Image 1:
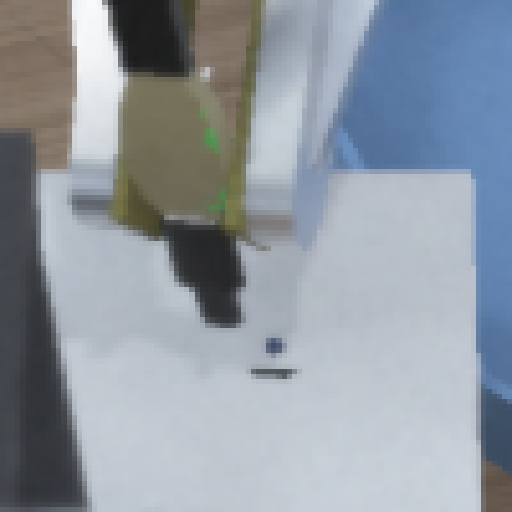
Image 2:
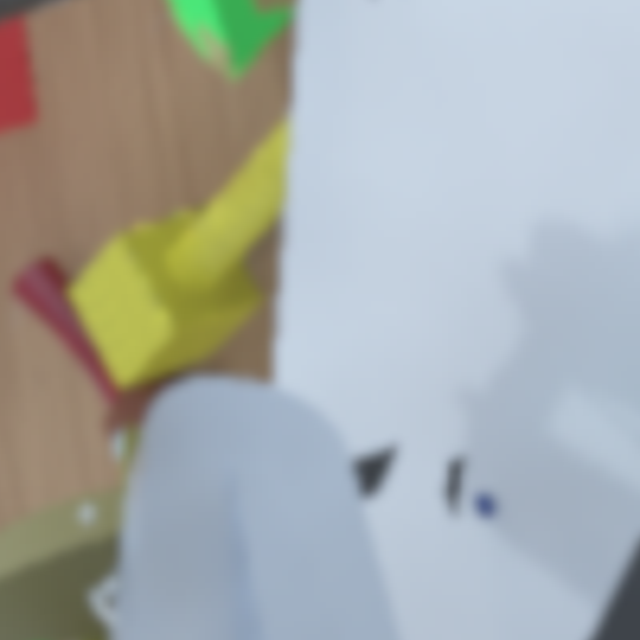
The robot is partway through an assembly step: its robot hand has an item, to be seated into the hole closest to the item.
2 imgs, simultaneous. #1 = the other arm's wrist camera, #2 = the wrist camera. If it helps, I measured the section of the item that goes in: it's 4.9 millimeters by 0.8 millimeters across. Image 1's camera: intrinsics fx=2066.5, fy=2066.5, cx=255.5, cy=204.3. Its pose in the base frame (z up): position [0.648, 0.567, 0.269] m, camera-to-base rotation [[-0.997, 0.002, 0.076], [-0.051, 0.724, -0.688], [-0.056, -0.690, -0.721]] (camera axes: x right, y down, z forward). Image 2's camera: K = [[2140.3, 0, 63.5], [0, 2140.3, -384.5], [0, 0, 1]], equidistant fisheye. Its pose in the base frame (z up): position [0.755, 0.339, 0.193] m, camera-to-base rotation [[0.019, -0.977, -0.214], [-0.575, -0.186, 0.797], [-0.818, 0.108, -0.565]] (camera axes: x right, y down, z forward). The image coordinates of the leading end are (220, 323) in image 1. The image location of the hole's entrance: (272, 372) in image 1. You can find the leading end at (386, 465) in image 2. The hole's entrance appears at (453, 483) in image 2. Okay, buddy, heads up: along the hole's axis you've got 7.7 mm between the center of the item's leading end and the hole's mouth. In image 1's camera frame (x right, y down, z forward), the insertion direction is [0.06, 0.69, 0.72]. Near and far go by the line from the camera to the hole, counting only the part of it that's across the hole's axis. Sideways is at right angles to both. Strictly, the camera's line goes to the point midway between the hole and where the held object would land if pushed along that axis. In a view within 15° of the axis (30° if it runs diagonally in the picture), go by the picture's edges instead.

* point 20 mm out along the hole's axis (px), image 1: (263, 247)
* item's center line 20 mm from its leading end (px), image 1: (188, 193)
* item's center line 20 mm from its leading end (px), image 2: (159, 545)
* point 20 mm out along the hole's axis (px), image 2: (241, 584)
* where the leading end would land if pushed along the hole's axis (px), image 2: (464, 428)
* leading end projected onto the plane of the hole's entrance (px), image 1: (225, 369)
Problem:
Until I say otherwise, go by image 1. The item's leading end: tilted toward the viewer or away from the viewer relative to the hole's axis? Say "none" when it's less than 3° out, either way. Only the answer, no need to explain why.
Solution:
none
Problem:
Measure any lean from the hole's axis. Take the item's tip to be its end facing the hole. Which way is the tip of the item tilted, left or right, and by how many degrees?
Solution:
Right, 5 degrees
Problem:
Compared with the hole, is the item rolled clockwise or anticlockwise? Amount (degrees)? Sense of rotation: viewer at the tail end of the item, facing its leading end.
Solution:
Can't tell exactly from this view: probably between 17° clockwise and 12° anticlockwise. I'd look again from closer, or from another side.
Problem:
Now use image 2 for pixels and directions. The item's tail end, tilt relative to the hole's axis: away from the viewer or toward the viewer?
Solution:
toward
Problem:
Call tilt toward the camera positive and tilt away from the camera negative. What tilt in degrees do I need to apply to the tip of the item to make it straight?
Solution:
+4°
